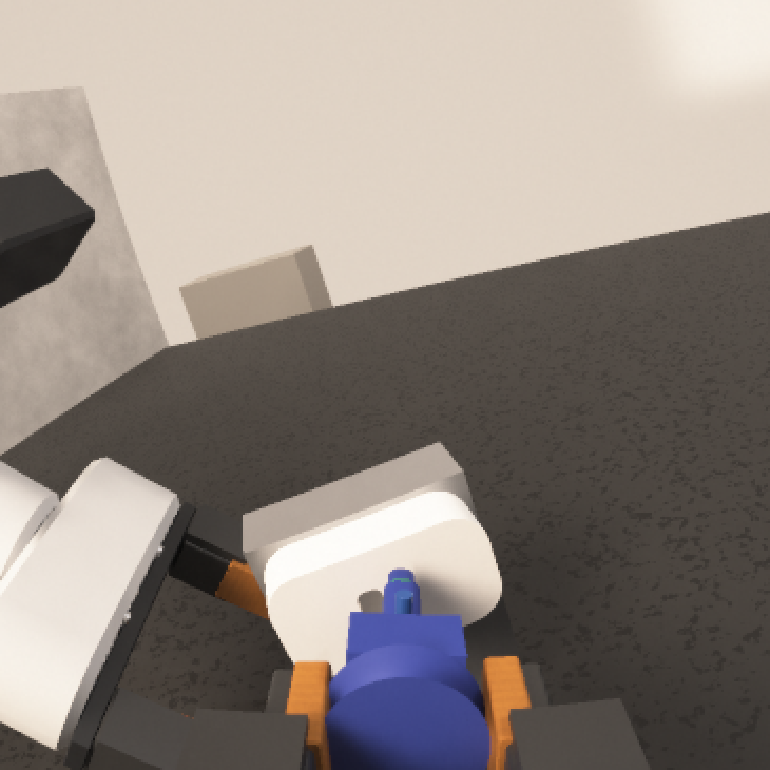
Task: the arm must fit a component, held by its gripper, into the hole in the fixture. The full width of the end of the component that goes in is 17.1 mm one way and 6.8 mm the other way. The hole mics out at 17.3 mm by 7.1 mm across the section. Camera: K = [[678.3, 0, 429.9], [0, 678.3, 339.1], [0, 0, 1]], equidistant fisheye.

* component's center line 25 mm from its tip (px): (401, 654)
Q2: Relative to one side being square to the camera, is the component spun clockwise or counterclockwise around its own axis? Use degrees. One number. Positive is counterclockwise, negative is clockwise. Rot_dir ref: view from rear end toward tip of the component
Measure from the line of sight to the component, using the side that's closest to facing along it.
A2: -3
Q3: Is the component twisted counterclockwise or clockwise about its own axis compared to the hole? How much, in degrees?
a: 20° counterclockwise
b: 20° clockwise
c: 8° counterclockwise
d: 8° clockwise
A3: b
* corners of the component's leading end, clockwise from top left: (388, 568), (414, 569), (411, 620), (386, 619)
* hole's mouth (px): (377, 615)
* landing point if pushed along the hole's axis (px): (396, 586)
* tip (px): (400, 595)
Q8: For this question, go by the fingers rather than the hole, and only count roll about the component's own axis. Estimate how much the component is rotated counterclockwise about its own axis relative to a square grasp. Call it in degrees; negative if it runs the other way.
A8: -4
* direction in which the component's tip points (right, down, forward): [-0.05, -0.21, 0.98]
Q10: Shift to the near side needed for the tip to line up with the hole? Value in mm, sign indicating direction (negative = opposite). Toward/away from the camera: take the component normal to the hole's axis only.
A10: -6.8
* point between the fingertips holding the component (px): (408, 694)
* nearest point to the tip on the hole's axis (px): (380, 624)
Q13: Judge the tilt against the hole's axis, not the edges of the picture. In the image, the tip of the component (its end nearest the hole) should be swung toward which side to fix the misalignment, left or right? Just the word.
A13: left
